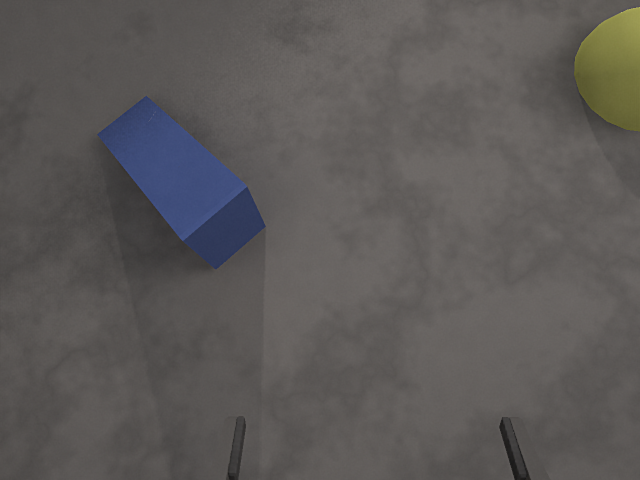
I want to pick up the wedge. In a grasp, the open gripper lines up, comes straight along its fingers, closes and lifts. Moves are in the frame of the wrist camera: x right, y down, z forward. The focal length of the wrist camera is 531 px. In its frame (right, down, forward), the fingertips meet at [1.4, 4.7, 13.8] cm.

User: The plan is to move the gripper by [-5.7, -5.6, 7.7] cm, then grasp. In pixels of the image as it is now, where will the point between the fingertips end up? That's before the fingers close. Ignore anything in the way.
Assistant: [213, 217]

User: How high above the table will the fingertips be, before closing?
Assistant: 0.6 cm

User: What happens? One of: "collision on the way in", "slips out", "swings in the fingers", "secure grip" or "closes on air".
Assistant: secure grip

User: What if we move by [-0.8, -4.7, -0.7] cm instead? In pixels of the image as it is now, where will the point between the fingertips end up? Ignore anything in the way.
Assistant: [342, 240]

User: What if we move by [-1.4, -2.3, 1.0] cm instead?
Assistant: [318, 324]

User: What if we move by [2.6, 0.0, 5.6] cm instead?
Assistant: [428, 368]
